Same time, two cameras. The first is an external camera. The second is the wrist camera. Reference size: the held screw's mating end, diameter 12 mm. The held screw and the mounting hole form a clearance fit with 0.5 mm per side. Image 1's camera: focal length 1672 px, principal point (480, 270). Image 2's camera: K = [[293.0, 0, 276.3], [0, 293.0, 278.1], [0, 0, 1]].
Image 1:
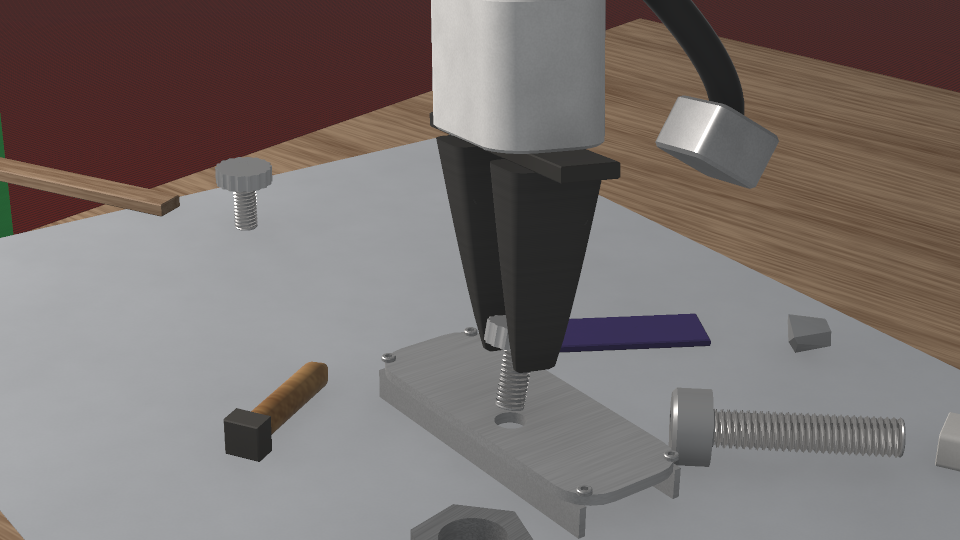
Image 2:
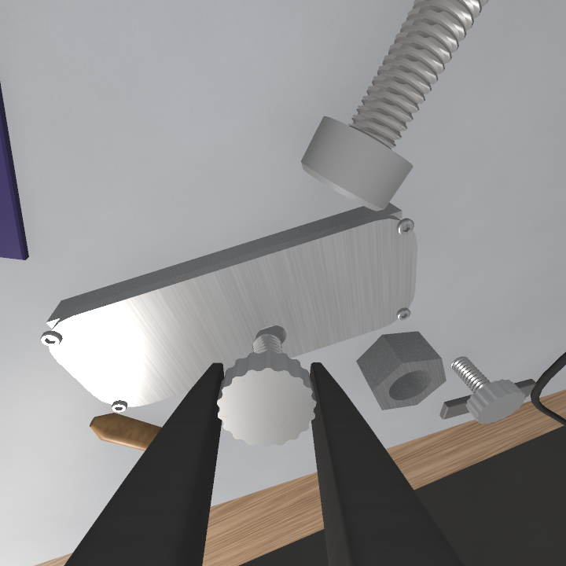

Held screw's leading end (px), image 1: (509, 406)
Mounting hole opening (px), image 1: (510, 420)
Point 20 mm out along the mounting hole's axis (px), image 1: (511, 375)
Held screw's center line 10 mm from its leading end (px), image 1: (513, 382)
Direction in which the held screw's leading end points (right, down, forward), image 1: [-0.17, 0.97, 0.18]
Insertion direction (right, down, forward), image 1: [-0.02, 0.91, 0.41]
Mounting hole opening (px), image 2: (271, 337)
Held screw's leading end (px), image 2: (267, 345)
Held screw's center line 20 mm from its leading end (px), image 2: (267, 379)
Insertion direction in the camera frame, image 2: [-0.19, -0.54, 0.82]
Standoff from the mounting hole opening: 4.7 mm
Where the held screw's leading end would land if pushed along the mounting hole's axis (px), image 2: (265, 337)
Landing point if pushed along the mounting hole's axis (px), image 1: (509, 417)
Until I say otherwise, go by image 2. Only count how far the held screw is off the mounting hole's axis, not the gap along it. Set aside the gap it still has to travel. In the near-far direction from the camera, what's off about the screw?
It's too near the camera.
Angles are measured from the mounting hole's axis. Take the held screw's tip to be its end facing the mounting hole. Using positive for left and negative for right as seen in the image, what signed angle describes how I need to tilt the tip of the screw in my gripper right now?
7°
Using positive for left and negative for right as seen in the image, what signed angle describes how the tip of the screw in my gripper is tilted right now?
-7°
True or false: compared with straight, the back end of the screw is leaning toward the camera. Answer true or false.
true
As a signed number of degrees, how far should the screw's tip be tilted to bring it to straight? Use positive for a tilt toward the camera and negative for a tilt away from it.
+15°
